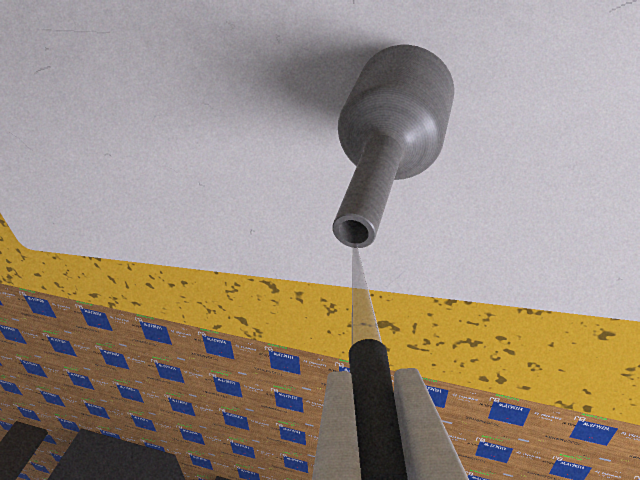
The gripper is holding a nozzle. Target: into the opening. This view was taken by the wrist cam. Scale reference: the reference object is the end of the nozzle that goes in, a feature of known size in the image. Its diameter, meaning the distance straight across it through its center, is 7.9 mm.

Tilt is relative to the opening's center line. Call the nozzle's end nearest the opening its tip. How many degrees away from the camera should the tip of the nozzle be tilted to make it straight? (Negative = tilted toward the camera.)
-13°
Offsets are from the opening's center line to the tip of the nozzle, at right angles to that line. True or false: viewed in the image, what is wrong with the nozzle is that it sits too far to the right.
True
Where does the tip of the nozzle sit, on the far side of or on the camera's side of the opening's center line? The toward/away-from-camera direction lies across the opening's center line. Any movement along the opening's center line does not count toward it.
far side
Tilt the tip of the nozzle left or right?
Right
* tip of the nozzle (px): [354, 245]
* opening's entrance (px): [353, 232]
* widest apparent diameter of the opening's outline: 31 px
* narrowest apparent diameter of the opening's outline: 22 px
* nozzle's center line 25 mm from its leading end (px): [360, 294]
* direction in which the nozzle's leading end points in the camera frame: [-0.01, -0.55, 0.83]
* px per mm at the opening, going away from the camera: 2.3
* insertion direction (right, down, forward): [0.28, -0.66, 0.70]
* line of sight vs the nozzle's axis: 33 degrees
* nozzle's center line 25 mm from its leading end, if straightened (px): [334, 302]
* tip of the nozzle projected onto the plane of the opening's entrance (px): [357, 238]
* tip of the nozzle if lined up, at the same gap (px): [351, 238]
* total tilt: 19 degrees
